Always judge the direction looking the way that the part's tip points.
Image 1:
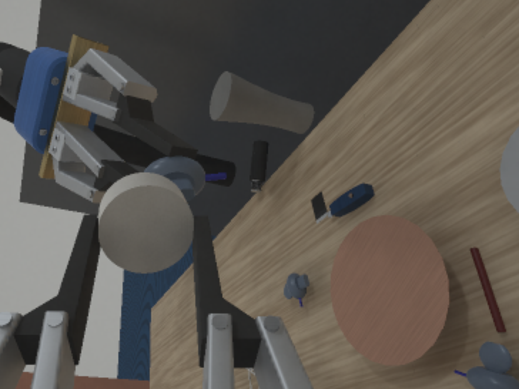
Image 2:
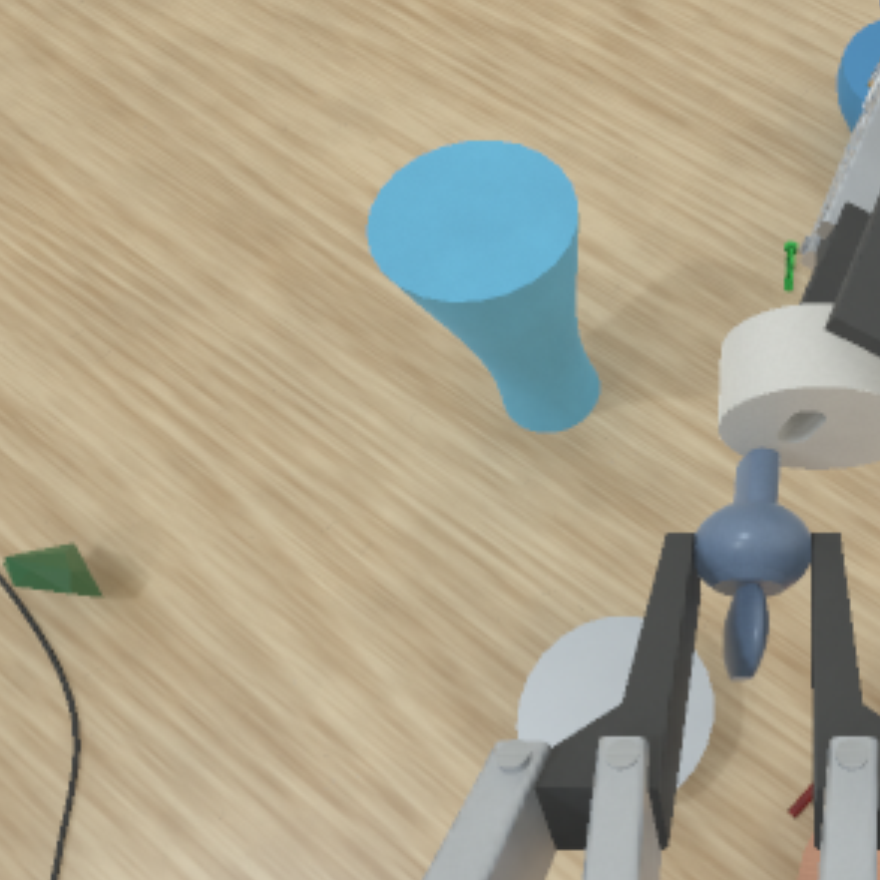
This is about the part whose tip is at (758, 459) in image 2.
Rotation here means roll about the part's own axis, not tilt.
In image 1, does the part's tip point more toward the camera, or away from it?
Toward
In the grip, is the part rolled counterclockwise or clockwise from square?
Clockwise
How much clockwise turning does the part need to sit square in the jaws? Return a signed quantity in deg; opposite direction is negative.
-22
